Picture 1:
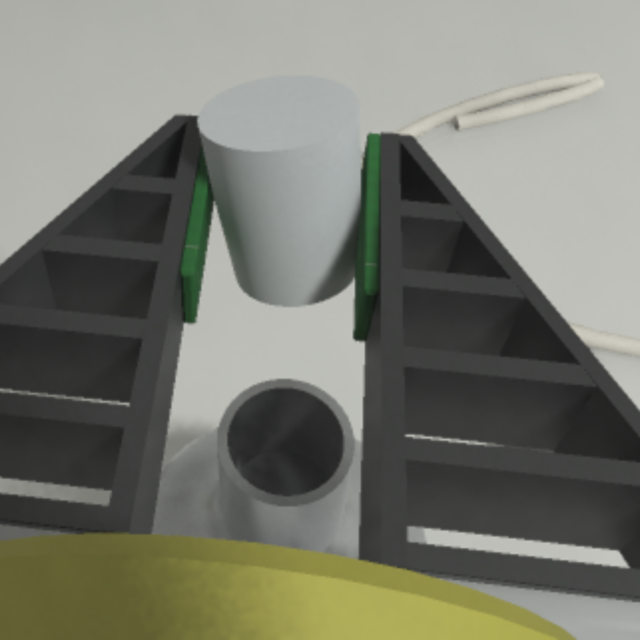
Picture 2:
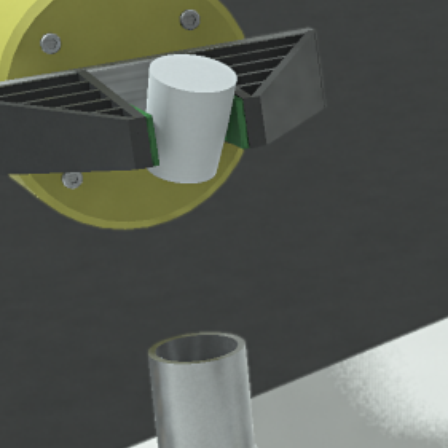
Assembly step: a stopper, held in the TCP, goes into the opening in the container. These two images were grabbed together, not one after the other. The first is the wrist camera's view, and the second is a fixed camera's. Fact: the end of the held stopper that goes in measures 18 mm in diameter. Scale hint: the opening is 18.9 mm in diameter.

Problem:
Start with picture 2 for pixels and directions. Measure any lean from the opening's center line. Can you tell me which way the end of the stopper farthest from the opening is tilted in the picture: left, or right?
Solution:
Right

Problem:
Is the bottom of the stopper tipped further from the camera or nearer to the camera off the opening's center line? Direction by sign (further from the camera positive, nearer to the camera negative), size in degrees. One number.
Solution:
13

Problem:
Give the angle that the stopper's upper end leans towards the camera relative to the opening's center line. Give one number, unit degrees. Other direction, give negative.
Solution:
13

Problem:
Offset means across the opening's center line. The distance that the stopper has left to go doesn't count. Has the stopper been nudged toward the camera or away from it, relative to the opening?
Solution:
Toward it

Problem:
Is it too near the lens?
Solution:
Yes
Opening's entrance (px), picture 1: (285, 439)
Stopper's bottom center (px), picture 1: (296, 267)
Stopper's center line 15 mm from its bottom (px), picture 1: (284, 168)
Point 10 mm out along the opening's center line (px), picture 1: (287, 408)
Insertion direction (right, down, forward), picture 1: [0.02, 0.69, 0.73]
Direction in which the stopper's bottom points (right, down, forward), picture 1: [0.13, 0.86, 0.49]
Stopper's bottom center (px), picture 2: (180, 166)
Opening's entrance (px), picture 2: (196, 347)
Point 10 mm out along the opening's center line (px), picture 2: (192, 306)
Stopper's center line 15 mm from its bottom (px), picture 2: (188, 105)
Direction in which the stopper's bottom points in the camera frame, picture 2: [-0.18, 0.87, 0.47]
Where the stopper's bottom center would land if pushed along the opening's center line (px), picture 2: (199, 350)
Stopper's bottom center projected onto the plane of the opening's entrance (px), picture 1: (286, 427)

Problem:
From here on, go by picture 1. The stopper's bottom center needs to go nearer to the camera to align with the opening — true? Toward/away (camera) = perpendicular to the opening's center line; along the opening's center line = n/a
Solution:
Yes

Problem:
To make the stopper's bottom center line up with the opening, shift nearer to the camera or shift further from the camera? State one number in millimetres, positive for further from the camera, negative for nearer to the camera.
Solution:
-2

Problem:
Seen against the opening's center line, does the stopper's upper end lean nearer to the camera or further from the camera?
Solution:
Further
